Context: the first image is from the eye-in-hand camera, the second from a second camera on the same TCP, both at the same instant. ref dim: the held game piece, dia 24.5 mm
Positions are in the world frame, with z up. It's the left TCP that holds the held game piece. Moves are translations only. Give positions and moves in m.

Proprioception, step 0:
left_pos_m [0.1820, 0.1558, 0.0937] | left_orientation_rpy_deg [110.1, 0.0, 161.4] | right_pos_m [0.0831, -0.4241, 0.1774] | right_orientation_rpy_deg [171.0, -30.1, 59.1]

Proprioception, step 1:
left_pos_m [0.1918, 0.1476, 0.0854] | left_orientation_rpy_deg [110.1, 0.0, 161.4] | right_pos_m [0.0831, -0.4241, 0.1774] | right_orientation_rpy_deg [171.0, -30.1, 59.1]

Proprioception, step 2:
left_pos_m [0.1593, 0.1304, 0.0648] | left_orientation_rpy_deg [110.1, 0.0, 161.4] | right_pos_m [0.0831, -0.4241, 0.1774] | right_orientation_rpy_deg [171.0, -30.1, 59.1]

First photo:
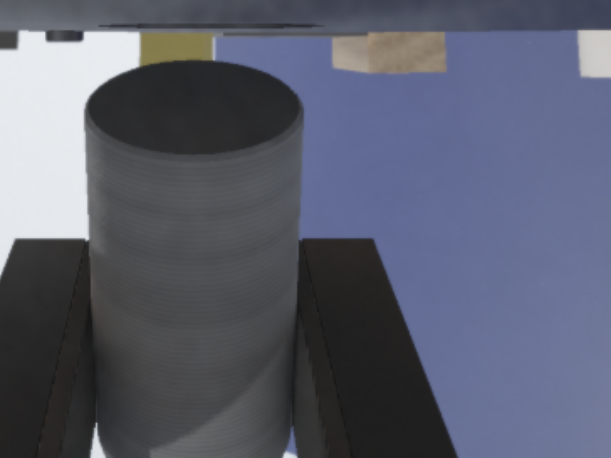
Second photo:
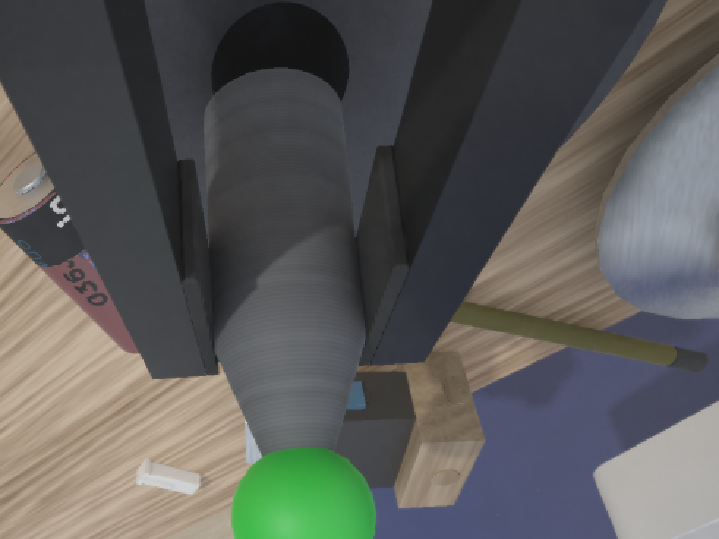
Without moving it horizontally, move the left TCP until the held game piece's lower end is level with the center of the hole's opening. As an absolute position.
[0.1593, 0.1304, 0.0566]
